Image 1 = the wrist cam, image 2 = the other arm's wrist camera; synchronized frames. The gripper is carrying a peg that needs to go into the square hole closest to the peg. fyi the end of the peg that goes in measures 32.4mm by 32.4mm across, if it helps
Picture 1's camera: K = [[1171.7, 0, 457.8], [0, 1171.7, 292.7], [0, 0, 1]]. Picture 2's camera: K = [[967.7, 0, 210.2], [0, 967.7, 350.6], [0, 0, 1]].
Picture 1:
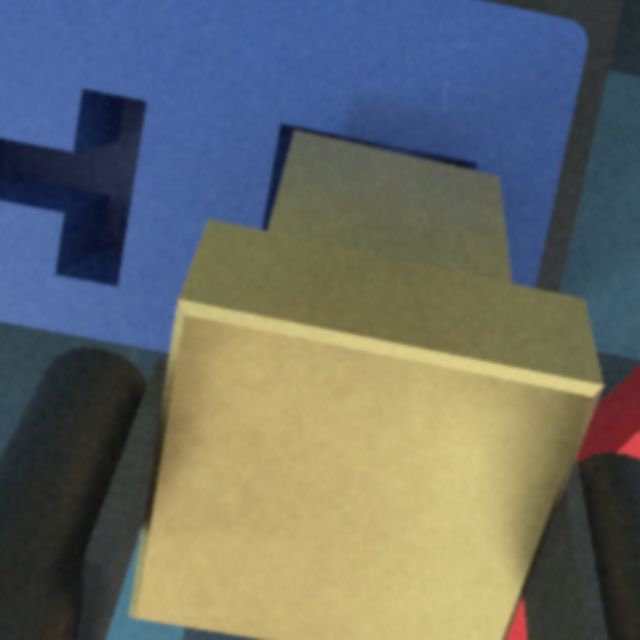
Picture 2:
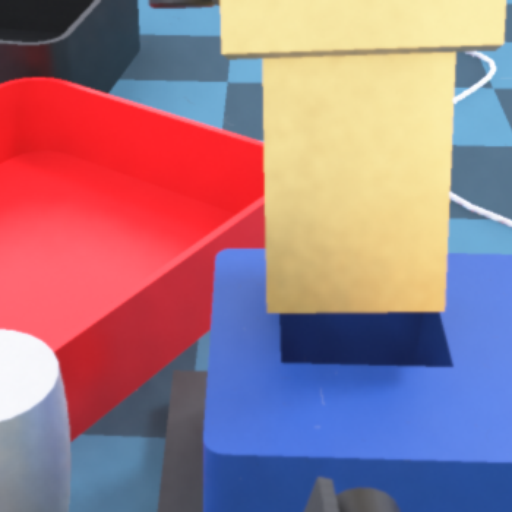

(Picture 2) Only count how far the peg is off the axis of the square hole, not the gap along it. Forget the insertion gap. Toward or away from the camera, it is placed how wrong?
Too much toward the camera

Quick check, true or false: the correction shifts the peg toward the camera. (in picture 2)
False

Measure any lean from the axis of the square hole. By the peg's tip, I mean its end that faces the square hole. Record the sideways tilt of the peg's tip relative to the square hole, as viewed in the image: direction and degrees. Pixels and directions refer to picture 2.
Right, 5°

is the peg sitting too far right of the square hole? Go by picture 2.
no

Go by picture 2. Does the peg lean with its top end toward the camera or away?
away
